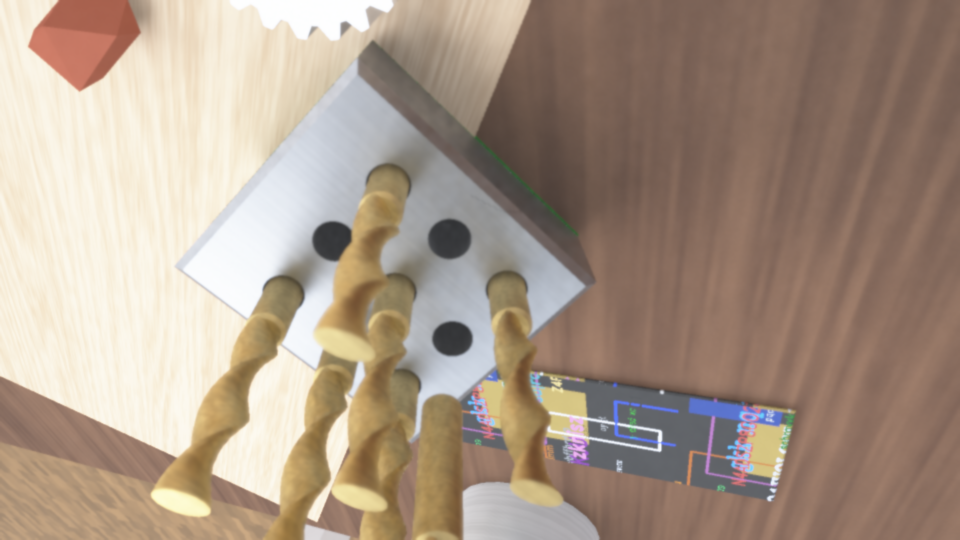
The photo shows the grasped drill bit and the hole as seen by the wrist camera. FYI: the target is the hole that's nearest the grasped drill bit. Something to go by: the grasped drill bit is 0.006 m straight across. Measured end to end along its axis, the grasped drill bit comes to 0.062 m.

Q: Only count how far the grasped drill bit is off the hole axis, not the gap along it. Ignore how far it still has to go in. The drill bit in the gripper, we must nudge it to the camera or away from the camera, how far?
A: To the camera, 3.3 mm.
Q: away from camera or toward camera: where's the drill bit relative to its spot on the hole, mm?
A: away from camera, 3.3 mm
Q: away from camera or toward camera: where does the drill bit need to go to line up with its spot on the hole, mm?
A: toward camera, 3.3 mm
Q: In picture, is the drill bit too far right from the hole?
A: No
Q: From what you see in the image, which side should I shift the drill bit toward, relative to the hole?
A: The right
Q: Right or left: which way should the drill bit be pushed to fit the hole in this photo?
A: It should be pushed to the right.
